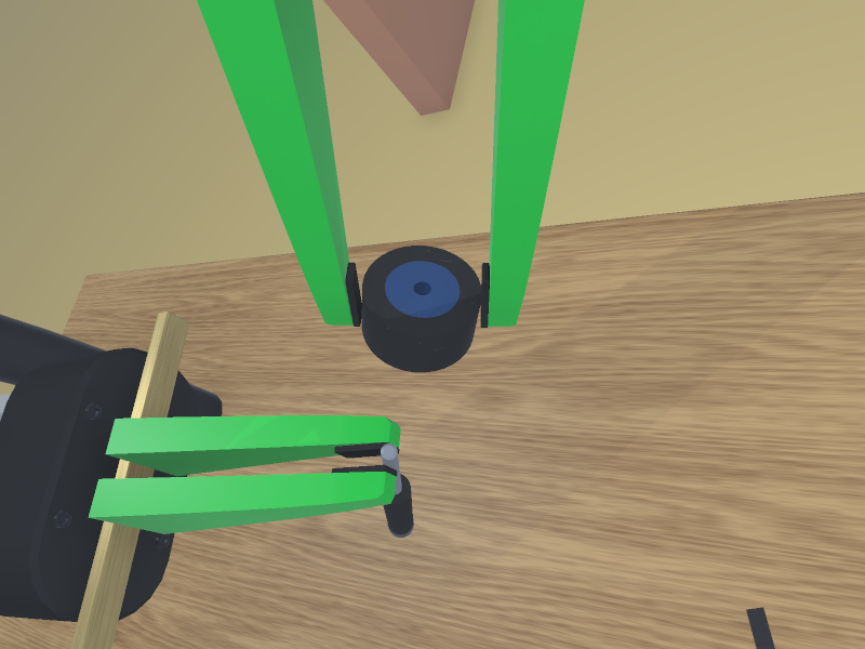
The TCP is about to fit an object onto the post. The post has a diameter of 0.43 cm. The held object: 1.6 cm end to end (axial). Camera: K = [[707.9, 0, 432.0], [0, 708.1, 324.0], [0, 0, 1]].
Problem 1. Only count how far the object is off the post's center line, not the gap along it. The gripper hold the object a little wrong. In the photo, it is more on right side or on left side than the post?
Right side

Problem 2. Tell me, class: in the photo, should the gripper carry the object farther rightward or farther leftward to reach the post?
It should carry it farther leftward.

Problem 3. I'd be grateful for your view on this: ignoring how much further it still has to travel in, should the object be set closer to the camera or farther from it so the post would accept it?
closer

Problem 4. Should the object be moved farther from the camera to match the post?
No

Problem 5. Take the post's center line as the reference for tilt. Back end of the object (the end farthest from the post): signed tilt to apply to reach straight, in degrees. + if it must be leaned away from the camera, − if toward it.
-13°

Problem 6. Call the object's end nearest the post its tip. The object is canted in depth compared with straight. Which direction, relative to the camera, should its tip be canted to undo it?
Away from the camera

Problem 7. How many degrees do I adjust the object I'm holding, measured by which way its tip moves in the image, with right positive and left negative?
5°

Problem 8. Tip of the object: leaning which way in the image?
Left

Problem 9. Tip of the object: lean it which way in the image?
Right
